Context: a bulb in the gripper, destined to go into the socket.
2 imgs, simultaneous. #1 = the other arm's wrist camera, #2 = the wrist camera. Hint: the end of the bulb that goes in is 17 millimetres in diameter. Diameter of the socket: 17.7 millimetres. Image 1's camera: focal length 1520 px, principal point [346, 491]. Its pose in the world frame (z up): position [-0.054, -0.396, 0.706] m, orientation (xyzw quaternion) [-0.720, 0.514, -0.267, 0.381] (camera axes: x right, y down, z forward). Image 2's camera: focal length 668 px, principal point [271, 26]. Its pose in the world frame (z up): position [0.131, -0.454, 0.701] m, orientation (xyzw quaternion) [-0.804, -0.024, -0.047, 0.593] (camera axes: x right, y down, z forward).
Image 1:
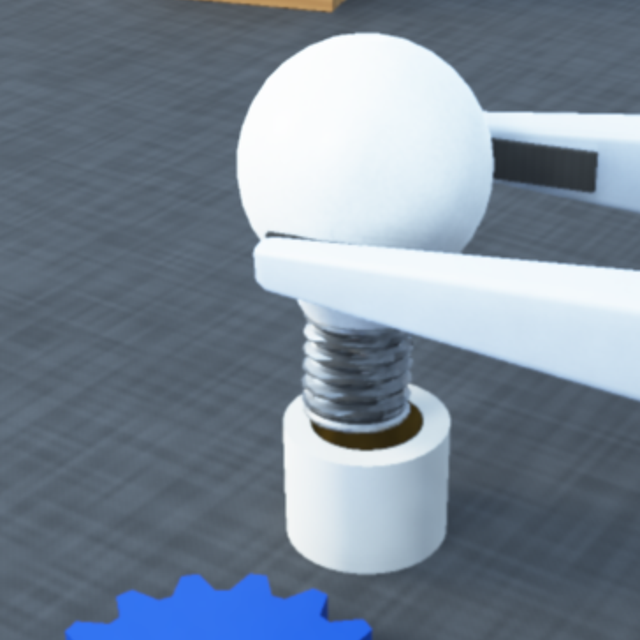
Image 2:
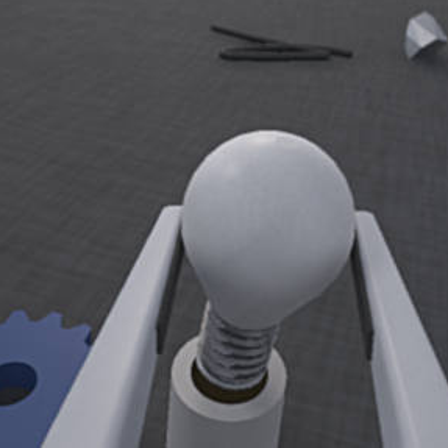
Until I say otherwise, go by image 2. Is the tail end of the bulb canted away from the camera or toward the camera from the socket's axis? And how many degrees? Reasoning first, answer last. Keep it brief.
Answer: Lower end at [230, 361]
50 mm back along its center line: [280, 170]
If it were straight, that would be at [251, 166]
The difference has a component of 0.5 px away from the camera
At about 2.41 px/mm, that's 0.5 / 2.41 = 0.2 mm
Its tail end leans asin(0.2 / 50) = 0° that way
Final answer: 0°

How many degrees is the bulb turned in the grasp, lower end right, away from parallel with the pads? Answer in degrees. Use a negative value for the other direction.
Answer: -11

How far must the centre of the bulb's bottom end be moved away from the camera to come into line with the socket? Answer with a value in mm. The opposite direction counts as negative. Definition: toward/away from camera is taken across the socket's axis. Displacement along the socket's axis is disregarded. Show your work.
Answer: Image 2: lower end at [230, 361], socket at [229, 372]
Image 1: lower end at [355, 411], socket at [366, 420]
Let g be the gap along the axis, d the offset away from image 2's camera, and s the offset to the right in image 2
s ≈ 0.0 mm
In image 2 it looks 2.1 mm out along the axis: 0.71 g + 0.7 d = 2.1
In image 1 it looks -1.8 mm across the axis (right is positive): -0.93 d + 0.36 s = -1.8
Solving: g = 1.0 mm, d = 1.9 mm
Final answer: -1.9

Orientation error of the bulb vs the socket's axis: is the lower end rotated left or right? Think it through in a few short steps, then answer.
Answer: Lower end at [230, 361]
50 mm back along its center line: [280, 170]
If it were straight, that would be at [251, 166]
The difference has a component of 29.5 px right
At about 4.85 px/mm, that's 29.5 / 4.85 = 6.1 mm
Its tail end leans asin(6.1 / 50) = 7° that way, so its lower end points left
Final answer: left
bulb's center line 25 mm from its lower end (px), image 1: [361, 257]
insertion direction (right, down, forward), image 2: [-0.10, 0.95, 0.29]
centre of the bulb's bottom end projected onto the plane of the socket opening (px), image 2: [230, 365]
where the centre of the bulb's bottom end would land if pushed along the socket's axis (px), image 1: [355, 417]

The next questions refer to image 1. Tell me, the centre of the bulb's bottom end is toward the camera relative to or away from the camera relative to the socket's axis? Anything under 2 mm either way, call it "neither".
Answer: neither
